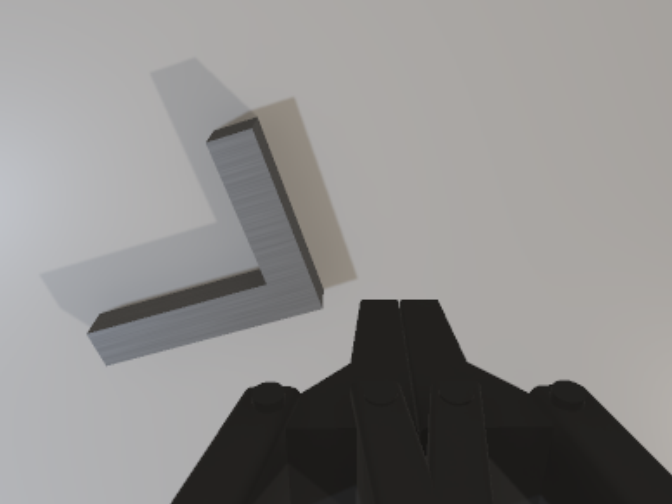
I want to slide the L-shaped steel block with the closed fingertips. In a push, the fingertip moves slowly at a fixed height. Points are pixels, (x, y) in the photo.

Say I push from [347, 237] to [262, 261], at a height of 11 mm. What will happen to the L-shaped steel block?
It slides along with almost no turn.
